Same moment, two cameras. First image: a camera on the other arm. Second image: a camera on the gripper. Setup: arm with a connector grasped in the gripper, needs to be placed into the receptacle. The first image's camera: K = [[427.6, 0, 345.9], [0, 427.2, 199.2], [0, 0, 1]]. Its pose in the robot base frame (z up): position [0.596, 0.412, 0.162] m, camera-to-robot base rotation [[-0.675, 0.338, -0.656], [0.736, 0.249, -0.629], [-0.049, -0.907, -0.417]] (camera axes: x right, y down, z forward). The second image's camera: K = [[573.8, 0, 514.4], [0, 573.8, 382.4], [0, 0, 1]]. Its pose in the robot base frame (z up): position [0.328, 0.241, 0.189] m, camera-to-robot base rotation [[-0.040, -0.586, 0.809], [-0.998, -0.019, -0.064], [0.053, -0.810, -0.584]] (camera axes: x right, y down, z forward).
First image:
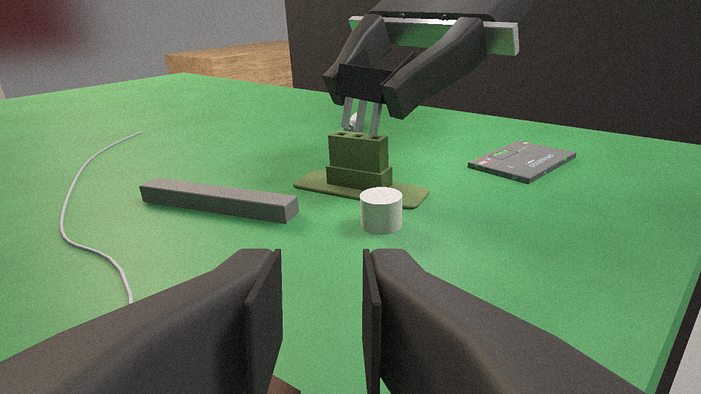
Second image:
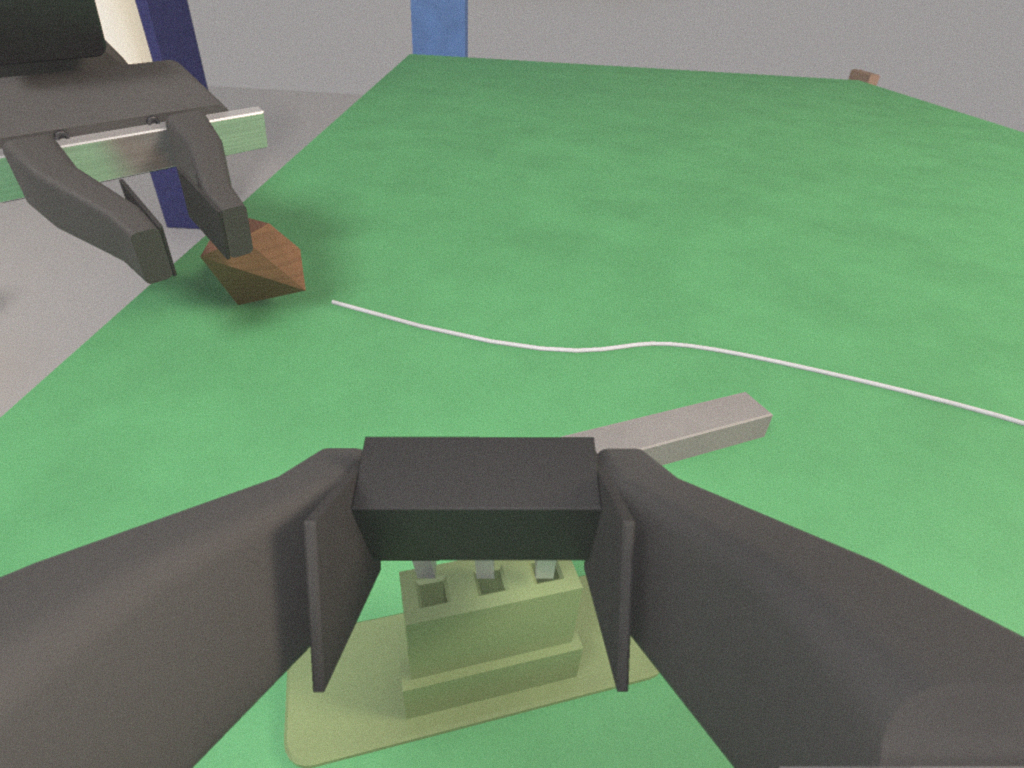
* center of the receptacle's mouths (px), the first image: (357, 135)
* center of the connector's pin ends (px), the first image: (358, 131)
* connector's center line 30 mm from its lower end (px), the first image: (366, 82)
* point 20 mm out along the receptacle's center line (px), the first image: (356, 103)
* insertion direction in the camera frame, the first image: [0.05, 0.91, 0.42]
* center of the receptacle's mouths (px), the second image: (490, 579)
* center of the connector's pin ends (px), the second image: (485, 569)
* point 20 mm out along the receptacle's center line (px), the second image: (493, 514)
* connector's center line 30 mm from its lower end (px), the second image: (480, 498)
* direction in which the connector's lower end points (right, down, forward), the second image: [-0.01, 0.65, 0.76]
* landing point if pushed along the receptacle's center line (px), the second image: (485, 578)
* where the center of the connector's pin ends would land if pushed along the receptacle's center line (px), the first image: (358, 135)
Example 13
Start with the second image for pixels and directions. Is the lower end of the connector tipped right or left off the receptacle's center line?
right
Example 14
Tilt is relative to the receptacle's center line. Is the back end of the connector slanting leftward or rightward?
It slants leftward.
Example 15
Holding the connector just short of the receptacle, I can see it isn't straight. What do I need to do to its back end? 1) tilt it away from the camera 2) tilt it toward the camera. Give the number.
1
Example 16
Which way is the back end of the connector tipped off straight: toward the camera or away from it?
The back end is tipped toward the camera.
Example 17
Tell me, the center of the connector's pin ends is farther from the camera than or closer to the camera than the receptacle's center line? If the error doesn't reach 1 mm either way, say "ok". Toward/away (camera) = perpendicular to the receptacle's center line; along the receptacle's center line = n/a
ok
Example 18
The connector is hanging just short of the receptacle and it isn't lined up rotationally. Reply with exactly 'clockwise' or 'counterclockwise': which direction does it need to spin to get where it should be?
counterclockwise
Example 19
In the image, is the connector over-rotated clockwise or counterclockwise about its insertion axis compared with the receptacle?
clockwise
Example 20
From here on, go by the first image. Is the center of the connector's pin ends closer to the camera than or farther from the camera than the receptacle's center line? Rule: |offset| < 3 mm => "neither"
neither
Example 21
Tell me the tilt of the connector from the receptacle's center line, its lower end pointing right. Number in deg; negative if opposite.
-11
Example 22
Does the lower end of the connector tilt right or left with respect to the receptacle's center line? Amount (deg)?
left, 11°
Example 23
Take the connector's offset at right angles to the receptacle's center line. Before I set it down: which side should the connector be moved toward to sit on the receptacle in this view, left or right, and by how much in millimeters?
Left, 0.6 millimeters
